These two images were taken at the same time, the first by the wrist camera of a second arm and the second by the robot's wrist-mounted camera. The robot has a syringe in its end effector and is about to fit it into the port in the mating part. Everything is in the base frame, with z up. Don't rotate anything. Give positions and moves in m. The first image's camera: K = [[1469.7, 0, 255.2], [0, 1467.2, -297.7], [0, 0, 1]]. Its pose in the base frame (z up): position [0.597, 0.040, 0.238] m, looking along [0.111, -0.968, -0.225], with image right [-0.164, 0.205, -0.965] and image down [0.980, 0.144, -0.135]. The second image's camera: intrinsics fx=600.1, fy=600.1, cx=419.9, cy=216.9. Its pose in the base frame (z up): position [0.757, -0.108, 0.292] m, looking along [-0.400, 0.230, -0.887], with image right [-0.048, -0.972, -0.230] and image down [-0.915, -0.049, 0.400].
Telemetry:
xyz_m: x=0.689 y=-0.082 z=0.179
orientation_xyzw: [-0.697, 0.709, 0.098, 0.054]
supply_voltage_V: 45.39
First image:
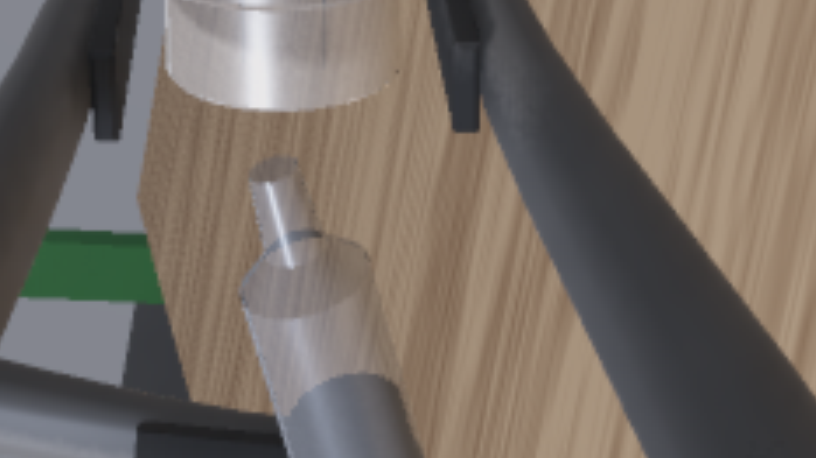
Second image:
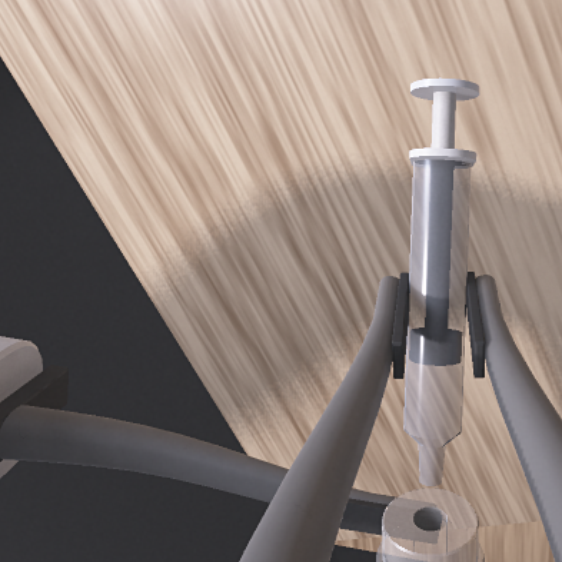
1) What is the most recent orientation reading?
[-0.697, 0.709, 0.098, 0.054]

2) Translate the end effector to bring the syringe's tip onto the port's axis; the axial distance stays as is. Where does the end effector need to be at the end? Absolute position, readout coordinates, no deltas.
x=0.689 y=-0.082 z=0.178
